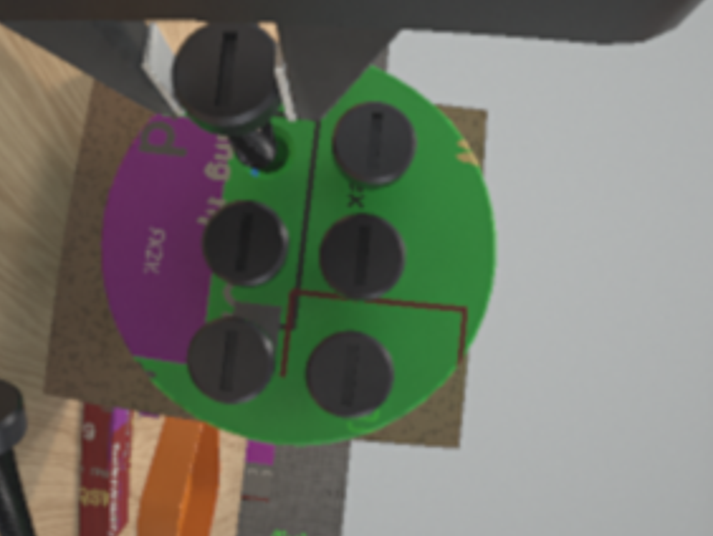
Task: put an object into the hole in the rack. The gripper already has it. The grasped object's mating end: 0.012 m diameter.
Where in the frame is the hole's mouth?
(267, 151)
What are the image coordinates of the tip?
(256, 149)
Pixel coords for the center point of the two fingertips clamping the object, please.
(237, 99)
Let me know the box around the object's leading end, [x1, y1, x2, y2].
[235, 129, 276, 169]
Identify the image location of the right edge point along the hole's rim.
(288, 151)
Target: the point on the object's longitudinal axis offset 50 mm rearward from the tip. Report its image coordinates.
(234, 89)
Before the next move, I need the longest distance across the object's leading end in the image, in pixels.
42 px
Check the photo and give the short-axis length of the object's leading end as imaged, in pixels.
40 px
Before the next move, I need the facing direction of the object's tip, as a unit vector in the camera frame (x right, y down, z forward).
[-0.05, 0.22, 0.97]
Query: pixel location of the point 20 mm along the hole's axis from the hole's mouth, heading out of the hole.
(261, 132)
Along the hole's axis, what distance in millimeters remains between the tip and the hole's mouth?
Hard to tell from this far: roughly 0 to 21 mm. A closer look would settle it.
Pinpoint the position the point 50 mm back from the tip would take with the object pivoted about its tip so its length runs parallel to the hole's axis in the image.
(234, 89)
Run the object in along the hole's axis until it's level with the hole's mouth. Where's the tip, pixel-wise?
(261, 163)
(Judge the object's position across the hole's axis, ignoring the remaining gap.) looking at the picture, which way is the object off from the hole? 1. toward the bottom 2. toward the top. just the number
1
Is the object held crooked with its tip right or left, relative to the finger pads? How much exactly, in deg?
left, 1 degree
